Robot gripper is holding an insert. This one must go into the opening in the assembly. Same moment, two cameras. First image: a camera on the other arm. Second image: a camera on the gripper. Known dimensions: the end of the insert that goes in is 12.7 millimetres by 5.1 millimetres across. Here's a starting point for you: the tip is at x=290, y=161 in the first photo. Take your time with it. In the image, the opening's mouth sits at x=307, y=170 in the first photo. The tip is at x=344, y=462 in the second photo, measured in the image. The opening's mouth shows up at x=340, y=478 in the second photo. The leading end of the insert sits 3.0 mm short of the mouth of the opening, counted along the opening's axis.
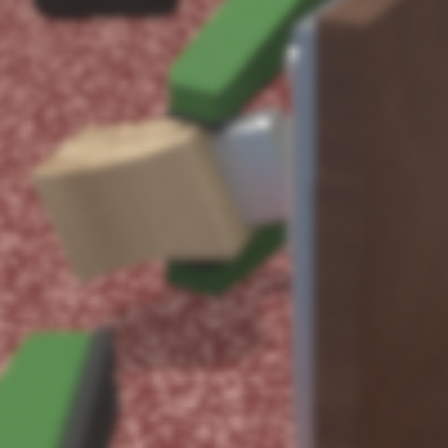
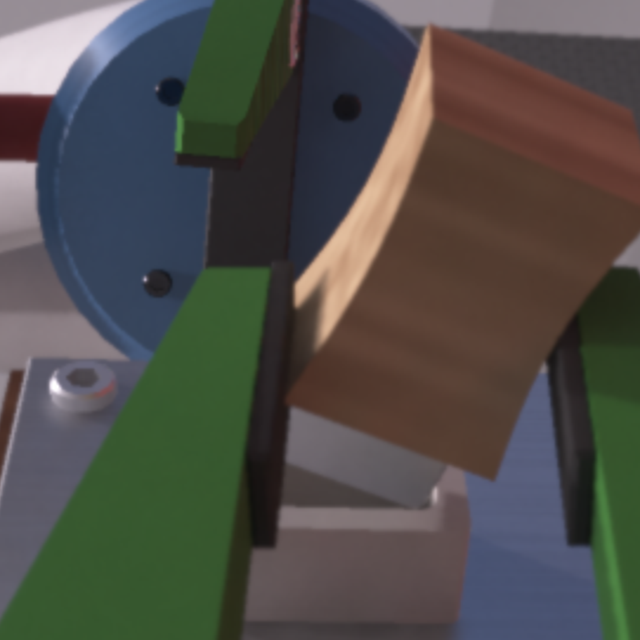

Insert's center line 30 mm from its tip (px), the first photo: x=90, y=203
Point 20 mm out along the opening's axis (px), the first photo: x=157, y=146
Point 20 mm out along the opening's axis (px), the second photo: x=359, y=253
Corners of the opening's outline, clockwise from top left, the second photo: x=244, y=446, x=431, y=451, x=439, y=510, x=242, y=506
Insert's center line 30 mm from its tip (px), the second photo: x=529, y=130
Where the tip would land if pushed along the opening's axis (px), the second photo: x=341, y=494
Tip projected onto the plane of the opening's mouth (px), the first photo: x=313, y=165
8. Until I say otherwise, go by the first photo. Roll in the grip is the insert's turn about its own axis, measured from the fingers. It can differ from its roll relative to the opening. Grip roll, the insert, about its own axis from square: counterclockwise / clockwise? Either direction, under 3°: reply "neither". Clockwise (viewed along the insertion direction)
neither
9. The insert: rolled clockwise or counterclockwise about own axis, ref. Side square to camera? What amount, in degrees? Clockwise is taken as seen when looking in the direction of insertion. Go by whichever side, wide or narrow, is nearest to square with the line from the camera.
Clockwise, 19.5°
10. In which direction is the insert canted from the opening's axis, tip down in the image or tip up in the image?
Up
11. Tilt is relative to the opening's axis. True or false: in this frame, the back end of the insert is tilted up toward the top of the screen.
False
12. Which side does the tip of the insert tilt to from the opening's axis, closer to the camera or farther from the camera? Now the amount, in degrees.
Closer, 8.6°
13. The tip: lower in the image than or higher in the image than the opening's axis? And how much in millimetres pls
Higher, 0.7 mm
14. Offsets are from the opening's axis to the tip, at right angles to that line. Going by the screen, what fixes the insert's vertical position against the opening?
Bring it lower
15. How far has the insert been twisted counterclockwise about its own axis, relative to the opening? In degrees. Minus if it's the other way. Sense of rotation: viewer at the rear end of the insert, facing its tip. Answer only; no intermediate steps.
-3.9
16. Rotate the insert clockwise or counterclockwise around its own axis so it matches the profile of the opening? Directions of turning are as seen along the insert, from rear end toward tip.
Counterclockwise
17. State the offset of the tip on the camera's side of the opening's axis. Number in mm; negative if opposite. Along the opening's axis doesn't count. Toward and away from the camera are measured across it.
-1.7
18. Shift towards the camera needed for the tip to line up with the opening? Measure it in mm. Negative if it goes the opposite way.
1.7
